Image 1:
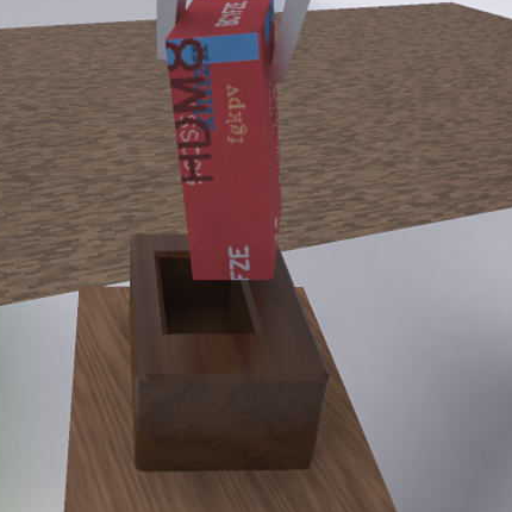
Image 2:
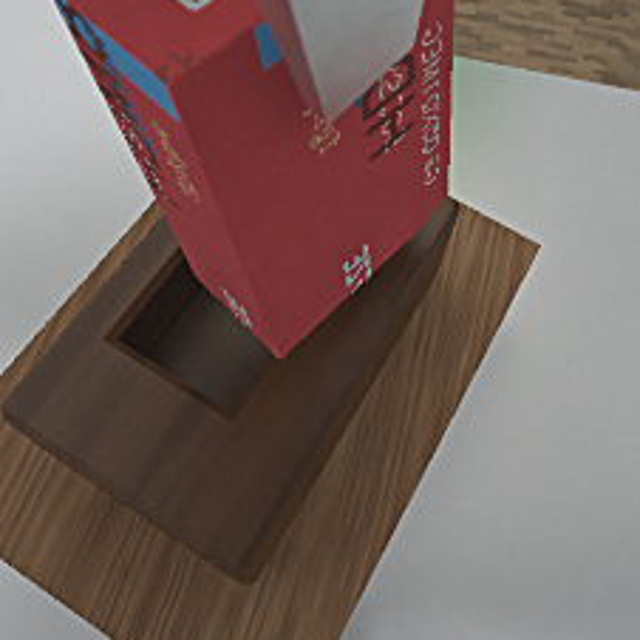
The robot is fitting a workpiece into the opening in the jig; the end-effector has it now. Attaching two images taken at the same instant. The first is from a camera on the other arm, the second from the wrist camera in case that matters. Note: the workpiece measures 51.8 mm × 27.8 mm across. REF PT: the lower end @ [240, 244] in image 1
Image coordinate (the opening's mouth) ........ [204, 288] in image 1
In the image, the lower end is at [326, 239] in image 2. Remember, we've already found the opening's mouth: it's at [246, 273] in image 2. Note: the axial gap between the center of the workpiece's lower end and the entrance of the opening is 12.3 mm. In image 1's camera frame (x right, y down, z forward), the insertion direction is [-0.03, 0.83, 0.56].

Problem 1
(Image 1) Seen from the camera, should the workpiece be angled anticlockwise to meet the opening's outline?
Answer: Yes
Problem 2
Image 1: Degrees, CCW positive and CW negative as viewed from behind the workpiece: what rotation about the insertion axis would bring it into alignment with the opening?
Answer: 14°
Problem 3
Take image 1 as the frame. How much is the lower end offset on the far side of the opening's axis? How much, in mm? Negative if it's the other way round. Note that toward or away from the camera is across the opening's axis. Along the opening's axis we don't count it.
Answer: 14.4
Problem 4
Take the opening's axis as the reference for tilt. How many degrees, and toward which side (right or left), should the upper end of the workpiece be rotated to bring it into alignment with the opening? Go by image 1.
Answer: 9° to the right
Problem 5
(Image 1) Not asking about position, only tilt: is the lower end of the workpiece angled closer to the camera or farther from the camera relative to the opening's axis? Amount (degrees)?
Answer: farther, 1°
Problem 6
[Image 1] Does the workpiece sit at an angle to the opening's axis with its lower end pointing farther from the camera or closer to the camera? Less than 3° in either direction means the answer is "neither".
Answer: neither
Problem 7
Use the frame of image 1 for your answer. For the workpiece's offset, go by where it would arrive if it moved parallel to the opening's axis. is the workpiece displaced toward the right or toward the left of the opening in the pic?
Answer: toward the right
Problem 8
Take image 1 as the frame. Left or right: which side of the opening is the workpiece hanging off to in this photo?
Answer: right
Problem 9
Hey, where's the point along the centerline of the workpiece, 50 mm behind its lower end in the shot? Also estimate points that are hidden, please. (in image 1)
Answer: [230, 114]
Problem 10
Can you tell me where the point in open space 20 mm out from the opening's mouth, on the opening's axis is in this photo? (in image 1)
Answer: [207, 240]
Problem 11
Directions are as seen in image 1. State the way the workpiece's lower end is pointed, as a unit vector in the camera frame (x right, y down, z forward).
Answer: [0.13, 0.82, 0.56]
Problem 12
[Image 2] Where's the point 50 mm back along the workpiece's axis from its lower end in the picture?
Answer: [293, 90]
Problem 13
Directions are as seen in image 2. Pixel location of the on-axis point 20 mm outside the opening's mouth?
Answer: [240, 235]
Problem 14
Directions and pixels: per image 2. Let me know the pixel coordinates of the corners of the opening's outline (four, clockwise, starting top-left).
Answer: [259, 159], [361, 217], [230, 409], [115, 336]
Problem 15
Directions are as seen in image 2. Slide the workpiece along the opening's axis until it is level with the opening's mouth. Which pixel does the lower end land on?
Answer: [324, 262]
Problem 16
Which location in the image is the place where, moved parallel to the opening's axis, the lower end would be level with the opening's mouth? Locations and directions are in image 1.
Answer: [236, 272]
